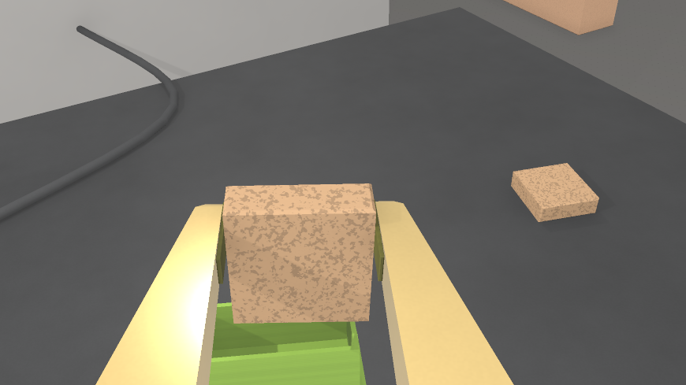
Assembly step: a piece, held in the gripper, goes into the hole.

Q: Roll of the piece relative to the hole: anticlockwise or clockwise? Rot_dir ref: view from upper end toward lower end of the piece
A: clockwise
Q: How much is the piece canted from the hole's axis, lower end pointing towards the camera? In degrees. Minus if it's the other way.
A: -1
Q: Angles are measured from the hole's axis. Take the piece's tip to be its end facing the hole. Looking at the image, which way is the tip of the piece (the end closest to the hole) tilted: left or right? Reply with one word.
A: left
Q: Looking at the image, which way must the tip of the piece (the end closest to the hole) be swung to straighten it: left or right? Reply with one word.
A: right
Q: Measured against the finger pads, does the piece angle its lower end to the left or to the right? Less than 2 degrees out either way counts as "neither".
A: neither
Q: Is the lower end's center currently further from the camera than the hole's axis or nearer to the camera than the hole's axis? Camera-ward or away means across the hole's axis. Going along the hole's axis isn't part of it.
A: nearer
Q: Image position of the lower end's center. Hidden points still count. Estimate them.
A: [300, 308]
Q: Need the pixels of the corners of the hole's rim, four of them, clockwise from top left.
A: [198, 308], [345, 295], [353, 345], [193, 359]
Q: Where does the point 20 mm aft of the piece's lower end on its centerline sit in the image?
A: [299, 249]
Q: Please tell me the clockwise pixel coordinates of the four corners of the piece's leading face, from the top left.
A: [239, 296], [362, 294], [365, 321], [236, 323]
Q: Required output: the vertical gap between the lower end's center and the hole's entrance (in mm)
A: 6.5
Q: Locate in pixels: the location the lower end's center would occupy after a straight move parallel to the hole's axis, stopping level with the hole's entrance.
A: [302, 326]
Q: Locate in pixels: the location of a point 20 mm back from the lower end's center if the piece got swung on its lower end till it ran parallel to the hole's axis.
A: [295, 248]
